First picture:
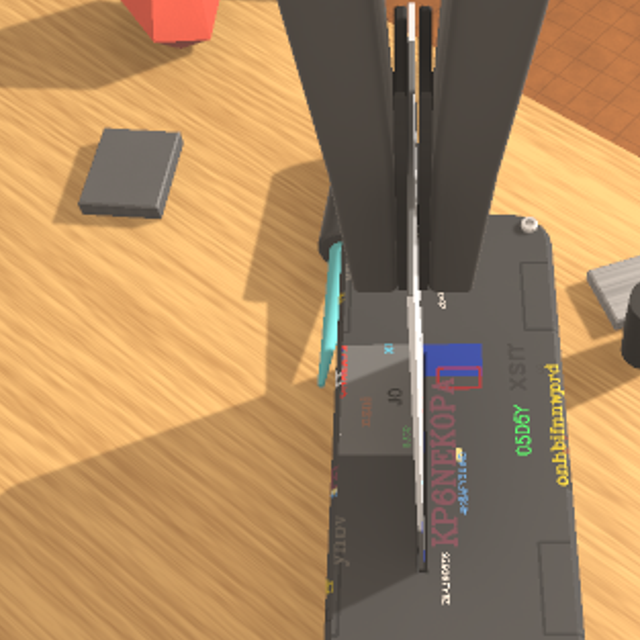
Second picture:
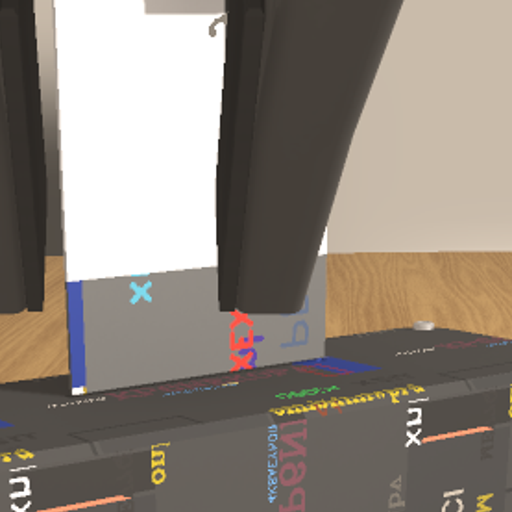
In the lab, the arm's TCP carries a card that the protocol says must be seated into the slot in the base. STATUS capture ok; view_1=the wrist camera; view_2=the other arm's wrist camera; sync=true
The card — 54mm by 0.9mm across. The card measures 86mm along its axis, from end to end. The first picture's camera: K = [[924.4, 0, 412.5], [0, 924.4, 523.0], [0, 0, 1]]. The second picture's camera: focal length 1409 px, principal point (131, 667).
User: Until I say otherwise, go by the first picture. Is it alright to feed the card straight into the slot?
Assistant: Yes. It's lined up and straight, so push it straight in.
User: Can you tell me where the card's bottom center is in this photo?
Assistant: (421, 454)
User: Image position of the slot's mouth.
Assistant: (421, 456)
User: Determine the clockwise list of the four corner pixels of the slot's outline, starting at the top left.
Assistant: (418, 356), (423, 356), (425, 567), (418, 567)
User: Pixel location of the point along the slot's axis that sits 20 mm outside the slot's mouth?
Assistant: (420, 405)
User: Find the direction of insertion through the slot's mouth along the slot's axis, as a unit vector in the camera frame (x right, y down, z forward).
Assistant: [0.02, 0.43, 0.90]
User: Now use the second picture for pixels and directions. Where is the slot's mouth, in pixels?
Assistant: (202, 377)
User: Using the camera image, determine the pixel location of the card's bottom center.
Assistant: (203, 375)
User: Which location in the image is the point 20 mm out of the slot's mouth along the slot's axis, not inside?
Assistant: (202, 260)
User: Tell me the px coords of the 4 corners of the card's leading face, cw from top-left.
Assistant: (77, 394), (315, 358), (318, 358), (79, 394)
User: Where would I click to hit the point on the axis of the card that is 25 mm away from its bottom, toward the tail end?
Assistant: (202, 228)
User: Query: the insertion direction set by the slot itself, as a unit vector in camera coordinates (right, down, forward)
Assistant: [0.03, 0.92, 0.38]
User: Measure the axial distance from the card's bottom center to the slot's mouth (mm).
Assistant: 0.2
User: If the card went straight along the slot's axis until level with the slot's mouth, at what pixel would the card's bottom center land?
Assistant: (203, 376)
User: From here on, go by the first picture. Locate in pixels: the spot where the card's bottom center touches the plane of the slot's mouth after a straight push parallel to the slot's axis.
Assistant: (421, 455)
